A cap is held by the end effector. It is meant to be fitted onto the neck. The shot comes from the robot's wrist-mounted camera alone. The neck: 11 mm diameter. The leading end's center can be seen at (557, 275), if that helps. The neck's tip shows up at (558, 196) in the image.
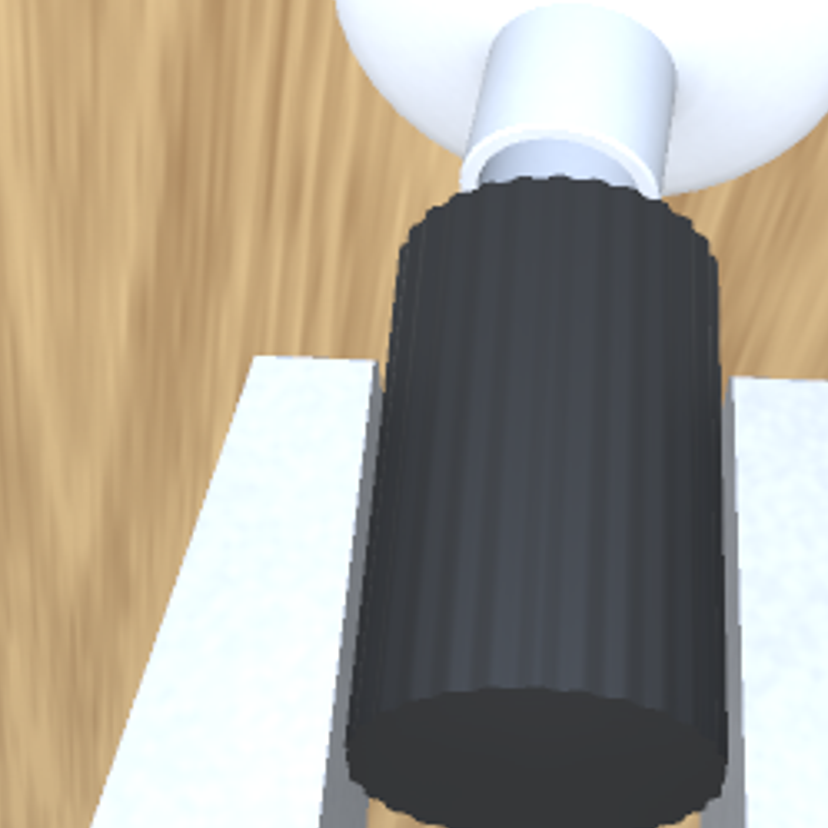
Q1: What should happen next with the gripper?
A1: Tilt the cap's tail end 6° to the left and 3° toward the viewer, pivoting on its leading end. Move the cap 0.7 mm to the left and 1.8 mm toward the viewer. Then push it straight on.

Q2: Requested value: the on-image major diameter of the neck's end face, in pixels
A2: 202 px

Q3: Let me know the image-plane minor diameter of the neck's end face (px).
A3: 134 px

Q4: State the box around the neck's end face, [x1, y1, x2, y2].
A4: [459, 125, 659, 263]

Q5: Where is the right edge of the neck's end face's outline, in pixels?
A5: (658, 215)

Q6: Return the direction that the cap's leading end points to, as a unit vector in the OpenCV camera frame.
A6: [0.04, -0.75, 0.66]

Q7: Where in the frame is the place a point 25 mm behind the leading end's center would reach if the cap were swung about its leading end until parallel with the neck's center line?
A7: (479, 706)

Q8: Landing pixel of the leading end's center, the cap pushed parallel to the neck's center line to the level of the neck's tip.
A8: (567, 220)
